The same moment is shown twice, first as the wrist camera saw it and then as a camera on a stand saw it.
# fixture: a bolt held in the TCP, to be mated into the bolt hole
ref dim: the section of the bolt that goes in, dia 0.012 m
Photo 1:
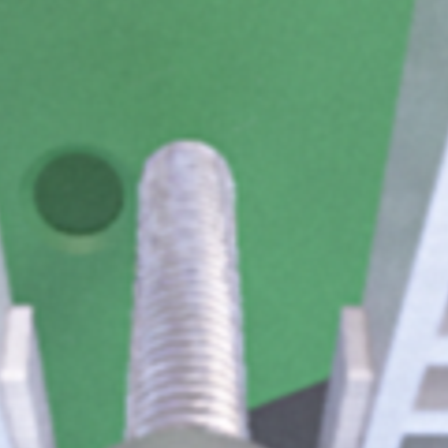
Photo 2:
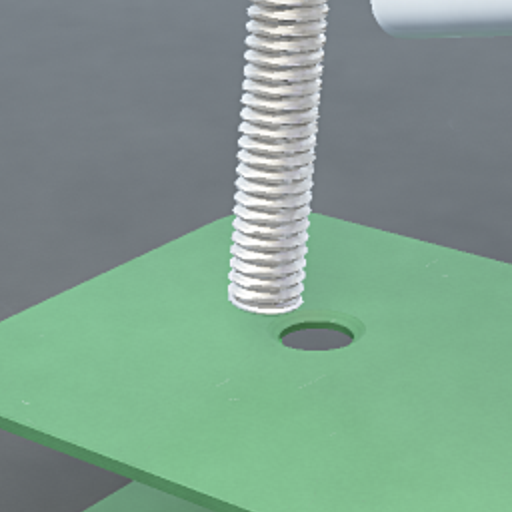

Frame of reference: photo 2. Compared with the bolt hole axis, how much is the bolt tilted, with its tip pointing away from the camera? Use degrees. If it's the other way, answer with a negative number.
0
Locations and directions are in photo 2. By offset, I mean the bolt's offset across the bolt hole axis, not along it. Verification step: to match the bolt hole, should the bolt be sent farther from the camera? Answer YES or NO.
YES
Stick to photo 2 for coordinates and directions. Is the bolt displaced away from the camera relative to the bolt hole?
No
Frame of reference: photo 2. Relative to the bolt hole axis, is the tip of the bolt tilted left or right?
left
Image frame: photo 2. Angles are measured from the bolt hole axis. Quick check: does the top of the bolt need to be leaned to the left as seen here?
Yes.
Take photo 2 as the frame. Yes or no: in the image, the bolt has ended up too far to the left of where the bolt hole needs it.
Yes
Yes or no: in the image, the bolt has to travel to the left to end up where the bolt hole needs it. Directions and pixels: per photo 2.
No
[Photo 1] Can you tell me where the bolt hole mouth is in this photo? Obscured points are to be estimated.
x=79, y=200
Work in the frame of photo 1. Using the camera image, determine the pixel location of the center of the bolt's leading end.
x=186, y=183
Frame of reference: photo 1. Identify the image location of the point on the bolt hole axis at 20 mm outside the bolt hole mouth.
x=83, y=282
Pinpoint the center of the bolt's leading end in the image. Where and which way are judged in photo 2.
x=264, y=301
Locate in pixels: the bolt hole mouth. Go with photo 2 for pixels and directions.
x=316, y=329
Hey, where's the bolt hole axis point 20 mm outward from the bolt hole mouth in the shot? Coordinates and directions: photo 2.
x=315, y=217
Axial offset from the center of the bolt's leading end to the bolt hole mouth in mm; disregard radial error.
11.4 mm
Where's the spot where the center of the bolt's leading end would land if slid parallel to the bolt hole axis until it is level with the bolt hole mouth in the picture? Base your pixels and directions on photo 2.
x=266, y=366
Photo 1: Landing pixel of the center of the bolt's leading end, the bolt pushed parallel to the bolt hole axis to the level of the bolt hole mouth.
x=179, y=140
